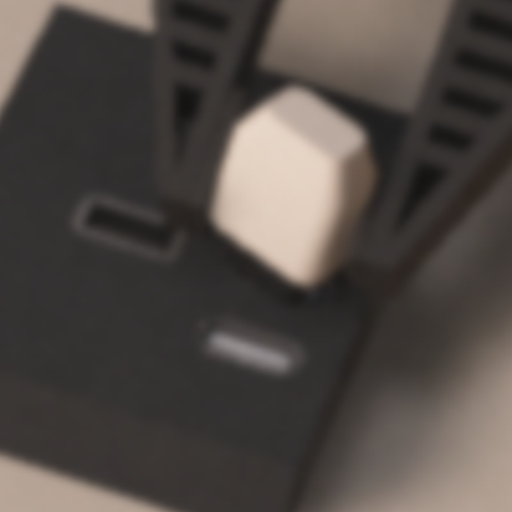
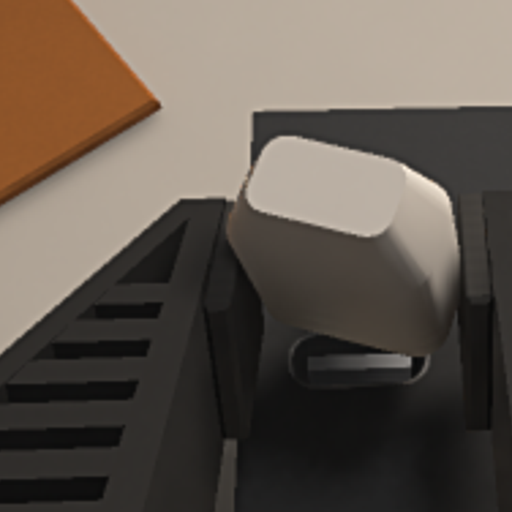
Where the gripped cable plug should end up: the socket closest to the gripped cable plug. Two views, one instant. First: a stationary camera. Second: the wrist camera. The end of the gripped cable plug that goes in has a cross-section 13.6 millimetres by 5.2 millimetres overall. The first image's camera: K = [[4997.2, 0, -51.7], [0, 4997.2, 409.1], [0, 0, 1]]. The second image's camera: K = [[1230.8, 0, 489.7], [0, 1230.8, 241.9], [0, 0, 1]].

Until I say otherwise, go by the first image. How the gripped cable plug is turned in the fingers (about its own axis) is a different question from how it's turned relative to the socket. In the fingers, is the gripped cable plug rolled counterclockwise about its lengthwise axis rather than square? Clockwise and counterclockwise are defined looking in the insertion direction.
no

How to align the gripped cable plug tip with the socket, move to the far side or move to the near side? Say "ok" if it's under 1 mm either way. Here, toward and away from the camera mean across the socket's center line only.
far side

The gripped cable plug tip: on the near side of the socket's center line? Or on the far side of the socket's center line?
near side

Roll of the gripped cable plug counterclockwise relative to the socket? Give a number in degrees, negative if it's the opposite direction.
-19

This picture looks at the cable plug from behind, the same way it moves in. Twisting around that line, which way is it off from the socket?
Clockwise.

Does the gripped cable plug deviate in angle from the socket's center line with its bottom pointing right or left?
left
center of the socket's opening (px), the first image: [281, 277]
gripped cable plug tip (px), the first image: [263, 275]
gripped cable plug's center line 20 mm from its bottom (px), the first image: [297, 176]
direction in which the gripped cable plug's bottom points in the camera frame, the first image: [-0.18, 0.64, 0.75]
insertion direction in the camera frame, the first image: [-0.08, 0.64, 0.76]
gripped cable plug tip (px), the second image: [377, 325]
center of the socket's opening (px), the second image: [358, 358]
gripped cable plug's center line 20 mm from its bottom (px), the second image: [346, 240]
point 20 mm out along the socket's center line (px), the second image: [346, 271]
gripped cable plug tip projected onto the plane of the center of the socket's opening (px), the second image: [378, 333]
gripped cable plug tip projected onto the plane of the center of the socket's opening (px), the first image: [261, 286]

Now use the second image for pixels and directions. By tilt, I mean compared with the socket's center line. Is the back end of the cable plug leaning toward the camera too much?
Yes

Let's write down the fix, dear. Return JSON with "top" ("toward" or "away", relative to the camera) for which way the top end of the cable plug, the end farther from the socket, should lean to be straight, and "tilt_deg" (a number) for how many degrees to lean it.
{"top": "away", "tilt_deg": 2}

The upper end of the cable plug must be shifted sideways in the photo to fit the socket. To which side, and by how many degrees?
Right, 6°

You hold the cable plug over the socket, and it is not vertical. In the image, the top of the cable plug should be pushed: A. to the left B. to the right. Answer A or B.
B
